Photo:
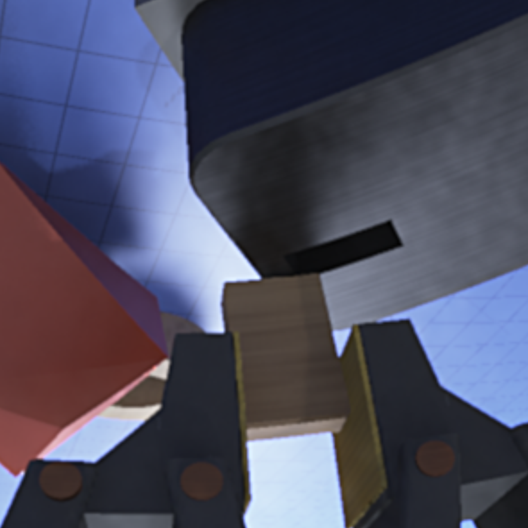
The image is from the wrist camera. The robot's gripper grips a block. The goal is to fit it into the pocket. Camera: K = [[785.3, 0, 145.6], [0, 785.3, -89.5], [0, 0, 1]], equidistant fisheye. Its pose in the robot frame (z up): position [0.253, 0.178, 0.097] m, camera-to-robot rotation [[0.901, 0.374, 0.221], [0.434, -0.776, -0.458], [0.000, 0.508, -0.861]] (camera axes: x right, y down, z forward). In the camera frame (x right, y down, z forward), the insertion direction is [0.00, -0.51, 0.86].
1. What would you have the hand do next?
Swing the block's tail end 3 degrees to the left, pivoting on its tip. Twist it 27 degrees anticlockwise, as seen from its tail end. Shift the block 12 mm to the right and 5 mm nearer to the camera. Then push it straight in.

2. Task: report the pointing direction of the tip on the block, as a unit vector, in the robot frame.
[-0.03, -0.04, -1.00]

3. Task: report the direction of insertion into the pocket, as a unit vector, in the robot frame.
[0.00, 0.00, -1.00]

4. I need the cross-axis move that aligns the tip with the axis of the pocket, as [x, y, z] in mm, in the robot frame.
[5.8, 11.3, 0.0]

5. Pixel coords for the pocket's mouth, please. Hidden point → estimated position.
(344, 251)

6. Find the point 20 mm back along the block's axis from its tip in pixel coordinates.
(289, 404)

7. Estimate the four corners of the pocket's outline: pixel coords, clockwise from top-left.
(282, 255), (391, 219), (404, 246), (300, 280)

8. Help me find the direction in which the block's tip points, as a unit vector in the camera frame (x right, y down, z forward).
[-0.04, -0.49, 0.87]

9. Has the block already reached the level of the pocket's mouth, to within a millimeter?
Yes

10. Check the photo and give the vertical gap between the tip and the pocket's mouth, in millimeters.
0 mm

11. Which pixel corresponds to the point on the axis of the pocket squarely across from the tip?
(345, 254)

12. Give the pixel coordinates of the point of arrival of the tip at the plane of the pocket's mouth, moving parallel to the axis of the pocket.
(268, 284)
